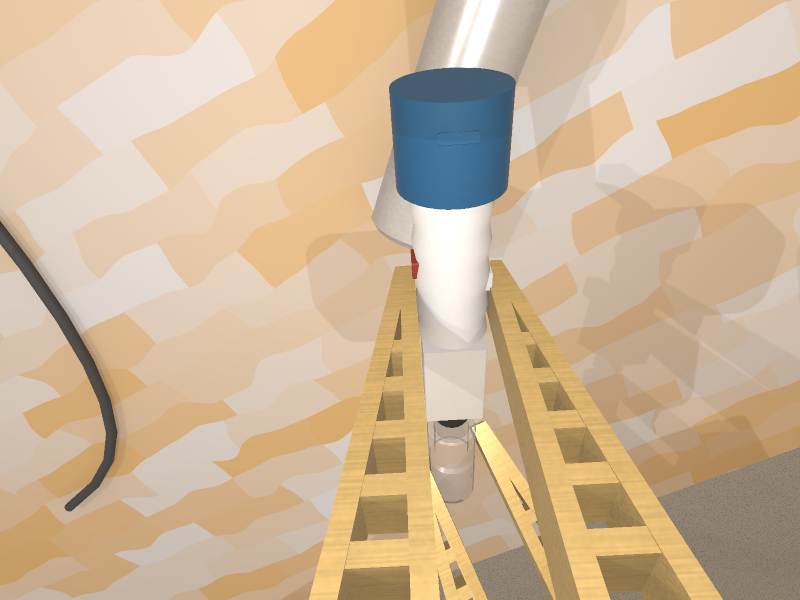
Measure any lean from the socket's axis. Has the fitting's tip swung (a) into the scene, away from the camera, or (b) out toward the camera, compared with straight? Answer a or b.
a
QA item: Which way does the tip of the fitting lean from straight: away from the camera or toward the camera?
The tip leans 4° away from the camera.
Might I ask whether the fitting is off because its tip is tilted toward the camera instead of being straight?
No
